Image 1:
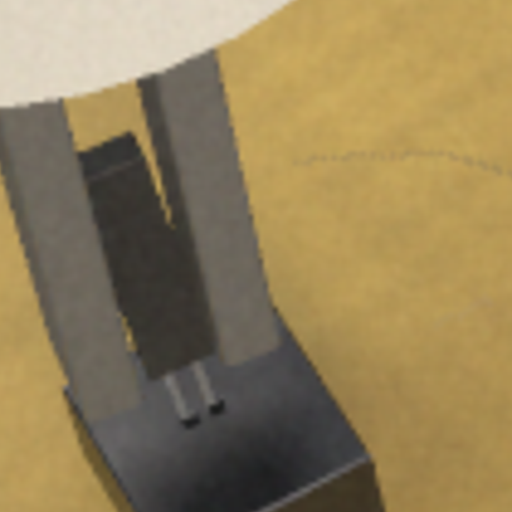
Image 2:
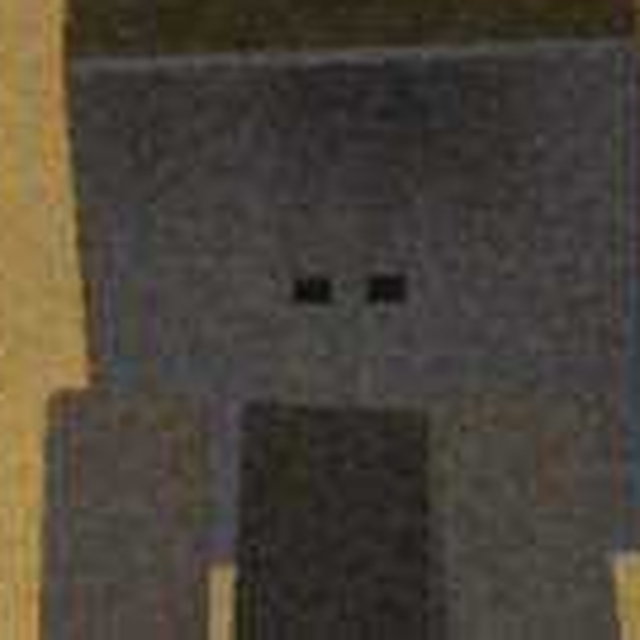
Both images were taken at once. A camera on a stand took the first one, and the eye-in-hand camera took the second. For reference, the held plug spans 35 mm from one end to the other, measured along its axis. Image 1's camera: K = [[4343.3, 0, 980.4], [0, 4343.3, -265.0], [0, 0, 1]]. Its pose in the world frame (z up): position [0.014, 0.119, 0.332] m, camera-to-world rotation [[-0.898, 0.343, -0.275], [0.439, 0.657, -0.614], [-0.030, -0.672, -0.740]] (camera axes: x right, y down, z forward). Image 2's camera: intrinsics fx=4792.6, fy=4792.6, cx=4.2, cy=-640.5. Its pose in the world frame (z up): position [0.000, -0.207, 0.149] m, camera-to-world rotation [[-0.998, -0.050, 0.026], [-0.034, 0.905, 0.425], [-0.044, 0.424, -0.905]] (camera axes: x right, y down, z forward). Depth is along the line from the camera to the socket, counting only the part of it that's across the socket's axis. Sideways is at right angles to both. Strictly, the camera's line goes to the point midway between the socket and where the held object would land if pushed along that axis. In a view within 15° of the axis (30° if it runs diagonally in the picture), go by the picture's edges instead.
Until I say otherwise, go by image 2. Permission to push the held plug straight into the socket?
Not yet. Tilt the held plug's rear end 3° farther from the camera, pivoting on its tip. Roll it 6° counterclockwise, as seen from its rear end. Then push it straight in.

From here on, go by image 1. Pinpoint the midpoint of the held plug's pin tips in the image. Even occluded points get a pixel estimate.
[196, 407]

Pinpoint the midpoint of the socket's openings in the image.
[204, 414]

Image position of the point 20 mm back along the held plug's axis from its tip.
[145, 269]

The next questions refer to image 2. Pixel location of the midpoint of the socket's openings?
[349, 293]

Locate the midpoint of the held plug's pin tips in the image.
[336, 316]

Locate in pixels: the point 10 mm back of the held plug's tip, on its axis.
[332, 486]

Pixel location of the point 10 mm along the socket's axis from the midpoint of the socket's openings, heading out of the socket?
[355, 474]

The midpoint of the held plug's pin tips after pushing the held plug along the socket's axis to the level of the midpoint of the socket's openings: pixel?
[335, 292]

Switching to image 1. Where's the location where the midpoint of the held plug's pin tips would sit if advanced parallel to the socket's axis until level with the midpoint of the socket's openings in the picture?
[199, 416]
